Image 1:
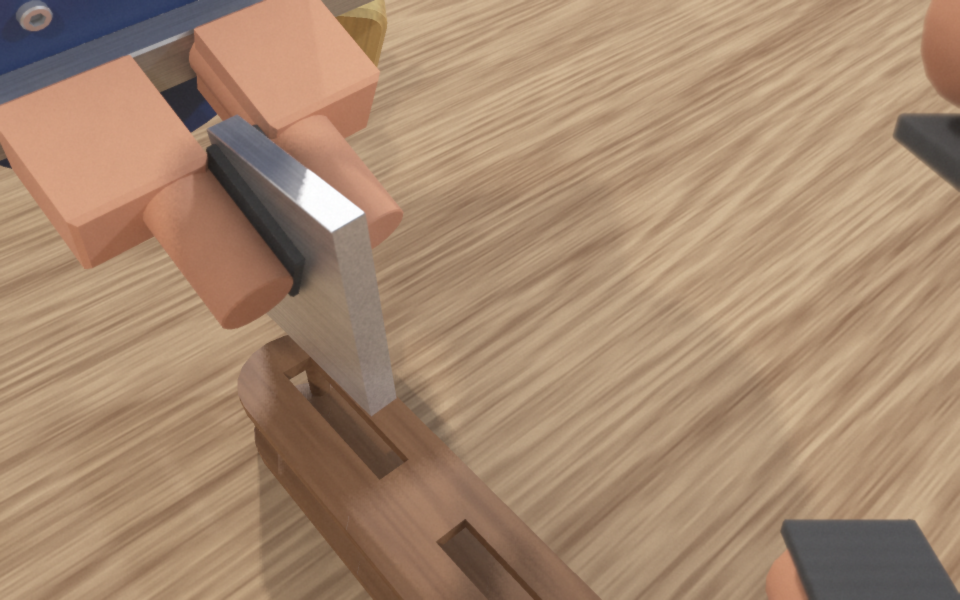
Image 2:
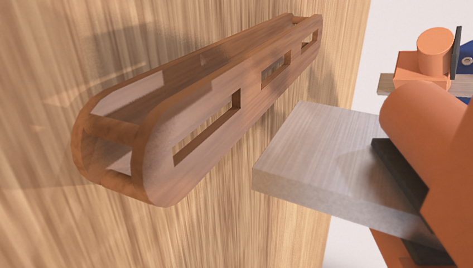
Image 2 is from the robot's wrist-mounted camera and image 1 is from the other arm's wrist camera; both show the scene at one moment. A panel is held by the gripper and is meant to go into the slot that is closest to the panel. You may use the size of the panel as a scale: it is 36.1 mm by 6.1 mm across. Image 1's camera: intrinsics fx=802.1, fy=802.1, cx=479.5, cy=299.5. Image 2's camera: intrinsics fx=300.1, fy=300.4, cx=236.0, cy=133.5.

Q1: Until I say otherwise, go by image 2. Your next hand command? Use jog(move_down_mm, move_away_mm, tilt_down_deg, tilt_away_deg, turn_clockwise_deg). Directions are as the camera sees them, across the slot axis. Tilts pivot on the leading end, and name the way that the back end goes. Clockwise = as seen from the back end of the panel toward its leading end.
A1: jog(-0.4, -0.1, -1, -2, 2)
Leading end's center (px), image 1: [328, 354]
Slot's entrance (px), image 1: [342, 414]
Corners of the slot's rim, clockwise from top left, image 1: [282, 372], [310, 356], [408, 459], [379, 479]
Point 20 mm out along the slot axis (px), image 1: [330, 353]
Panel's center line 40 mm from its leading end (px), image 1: [288, 199]
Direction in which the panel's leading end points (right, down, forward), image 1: [0.02, 0.68, 0.73]
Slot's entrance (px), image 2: [212, 121]
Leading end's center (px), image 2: [278, 137]
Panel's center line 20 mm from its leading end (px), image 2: [359, 157]
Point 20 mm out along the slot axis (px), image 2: [279, 136]
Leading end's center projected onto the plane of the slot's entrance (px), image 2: [212, 123]
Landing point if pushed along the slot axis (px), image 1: [341, 414]

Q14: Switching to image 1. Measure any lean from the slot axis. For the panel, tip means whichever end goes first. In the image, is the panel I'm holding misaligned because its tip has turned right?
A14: Yes

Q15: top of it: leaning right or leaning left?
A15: left

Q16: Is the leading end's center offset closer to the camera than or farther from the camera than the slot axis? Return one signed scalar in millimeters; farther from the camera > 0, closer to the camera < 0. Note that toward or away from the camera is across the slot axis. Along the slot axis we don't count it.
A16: 0.0
